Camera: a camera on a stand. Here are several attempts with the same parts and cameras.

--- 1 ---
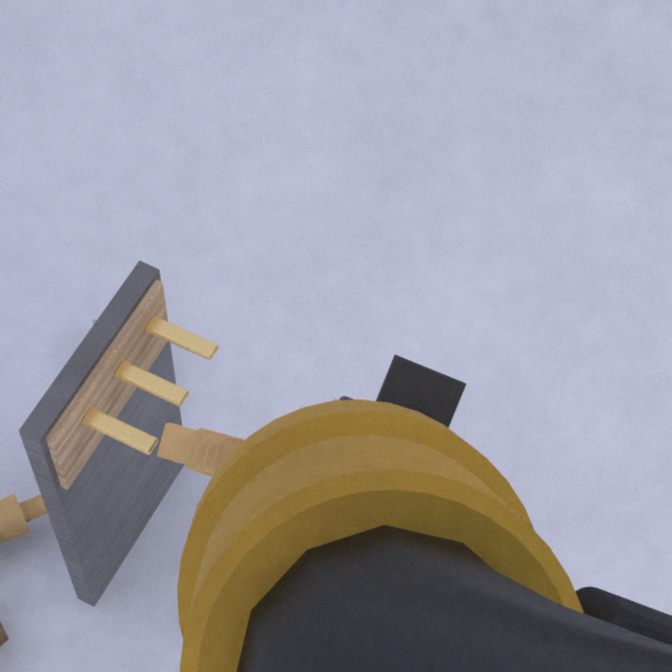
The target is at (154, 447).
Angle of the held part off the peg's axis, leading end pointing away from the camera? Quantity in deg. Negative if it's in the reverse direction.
-3.7
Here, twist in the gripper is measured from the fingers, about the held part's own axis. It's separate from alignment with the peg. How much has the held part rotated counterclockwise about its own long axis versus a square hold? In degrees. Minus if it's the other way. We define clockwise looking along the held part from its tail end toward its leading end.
-0.2
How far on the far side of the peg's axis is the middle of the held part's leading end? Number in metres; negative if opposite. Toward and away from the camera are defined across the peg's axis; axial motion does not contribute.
-0.0036
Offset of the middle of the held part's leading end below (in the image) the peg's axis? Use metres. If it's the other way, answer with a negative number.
-0.0036

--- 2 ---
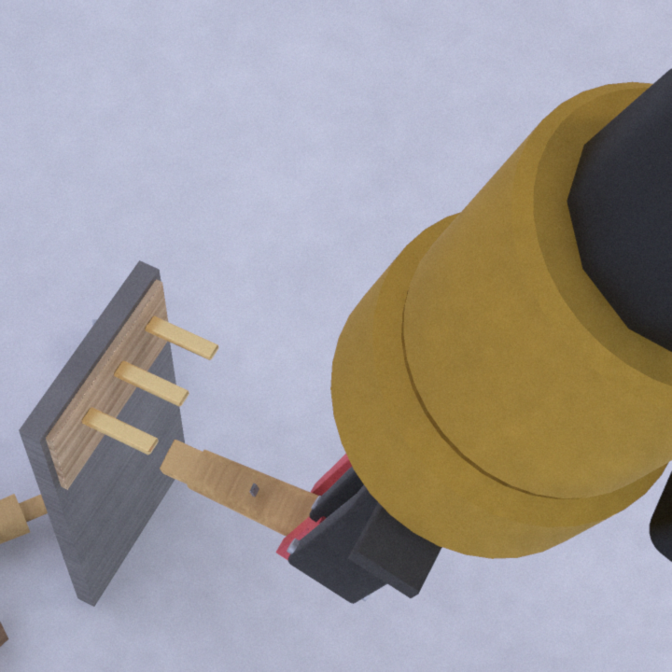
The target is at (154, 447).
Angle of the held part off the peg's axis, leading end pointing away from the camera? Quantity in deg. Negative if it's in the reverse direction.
-1.4
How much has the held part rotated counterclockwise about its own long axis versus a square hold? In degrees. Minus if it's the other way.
14.5
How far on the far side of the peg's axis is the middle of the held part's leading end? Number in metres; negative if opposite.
0.0059
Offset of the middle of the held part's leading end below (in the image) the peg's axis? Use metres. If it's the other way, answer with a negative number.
0.0006

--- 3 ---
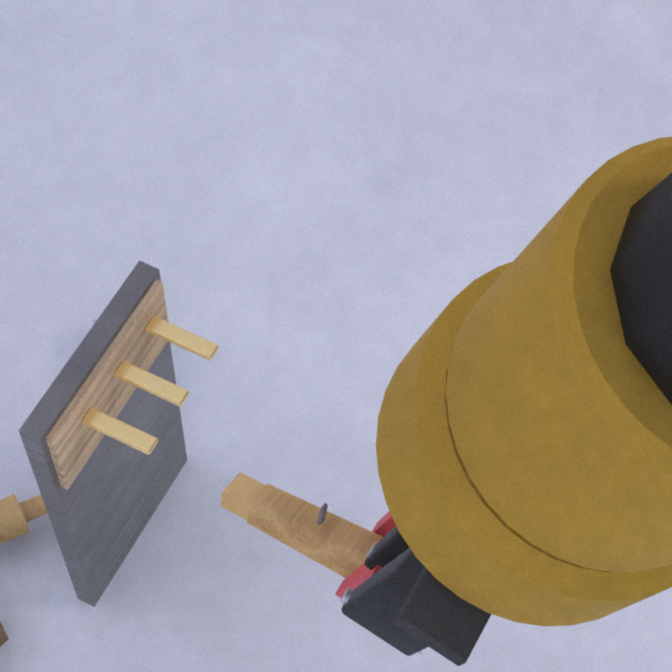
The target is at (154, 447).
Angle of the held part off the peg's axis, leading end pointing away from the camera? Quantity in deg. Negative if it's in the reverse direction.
3.1
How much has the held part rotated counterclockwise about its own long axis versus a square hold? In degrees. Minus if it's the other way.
-19.7
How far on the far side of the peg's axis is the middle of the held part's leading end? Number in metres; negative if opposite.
0.0012
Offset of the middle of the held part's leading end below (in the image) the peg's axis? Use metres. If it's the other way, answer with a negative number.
0.0016

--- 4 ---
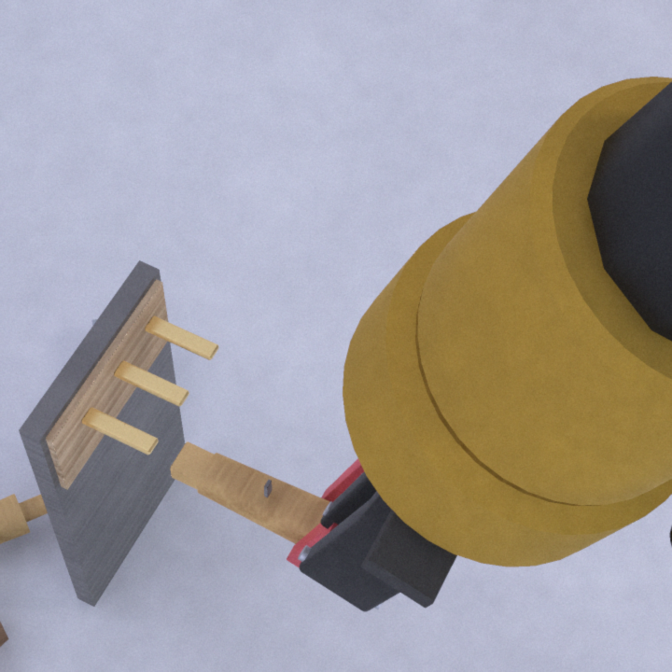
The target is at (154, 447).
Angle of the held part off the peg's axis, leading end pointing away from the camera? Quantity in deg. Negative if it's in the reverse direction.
0.0
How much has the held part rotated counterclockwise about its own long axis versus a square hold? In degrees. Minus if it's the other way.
0.0
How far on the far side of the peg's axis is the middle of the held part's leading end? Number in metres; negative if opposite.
0.0000
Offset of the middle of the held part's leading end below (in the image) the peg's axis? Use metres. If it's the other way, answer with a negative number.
0.0000

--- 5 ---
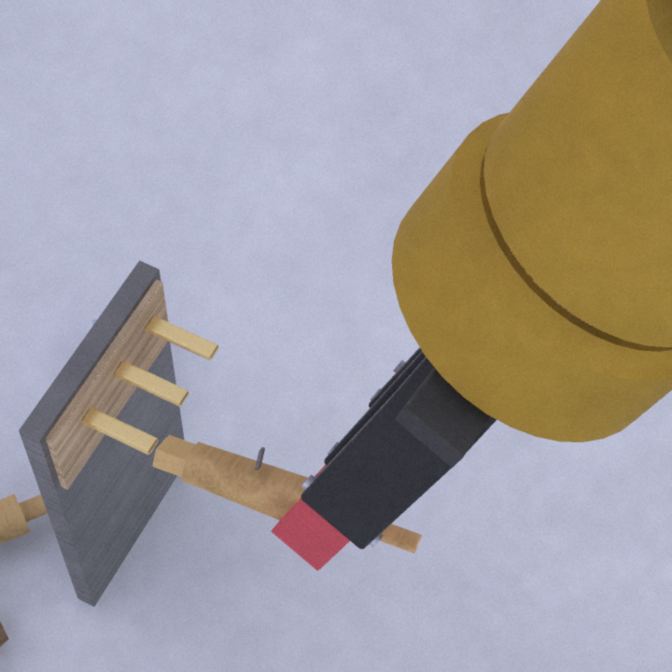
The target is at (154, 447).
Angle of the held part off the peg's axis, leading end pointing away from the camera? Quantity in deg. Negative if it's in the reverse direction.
-2.1
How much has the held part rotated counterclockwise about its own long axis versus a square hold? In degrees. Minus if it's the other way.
-18.0
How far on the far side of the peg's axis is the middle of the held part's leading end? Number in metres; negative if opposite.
0.0000
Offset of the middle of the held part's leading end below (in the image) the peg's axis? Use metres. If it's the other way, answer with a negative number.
0.0000

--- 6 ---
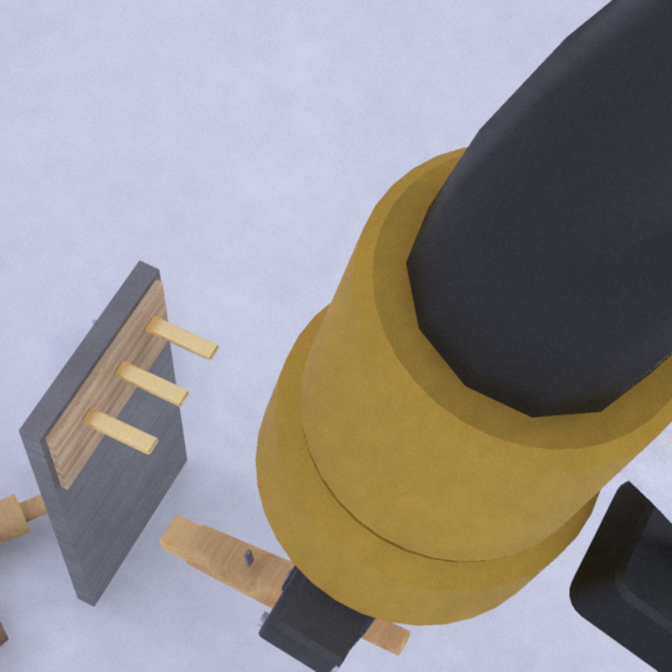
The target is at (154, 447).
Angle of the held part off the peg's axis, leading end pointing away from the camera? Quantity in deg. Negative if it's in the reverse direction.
7.3
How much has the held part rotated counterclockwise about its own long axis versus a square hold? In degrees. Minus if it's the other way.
0.0
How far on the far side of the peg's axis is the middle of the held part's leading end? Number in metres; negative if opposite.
0.0217
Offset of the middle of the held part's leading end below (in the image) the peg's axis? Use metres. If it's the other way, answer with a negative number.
0.0226

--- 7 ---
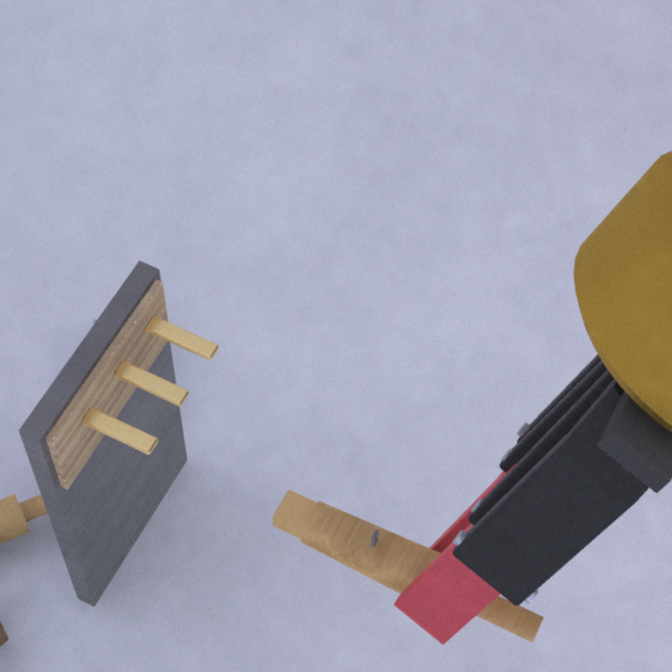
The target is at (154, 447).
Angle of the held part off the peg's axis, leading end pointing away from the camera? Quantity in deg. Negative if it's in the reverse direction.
-0.1
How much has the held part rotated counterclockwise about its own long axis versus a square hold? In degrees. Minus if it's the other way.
23.8
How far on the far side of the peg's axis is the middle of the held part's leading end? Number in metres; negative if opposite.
-0.0001
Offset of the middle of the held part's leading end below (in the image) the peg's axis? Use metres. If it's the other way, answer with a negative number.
-0.0001
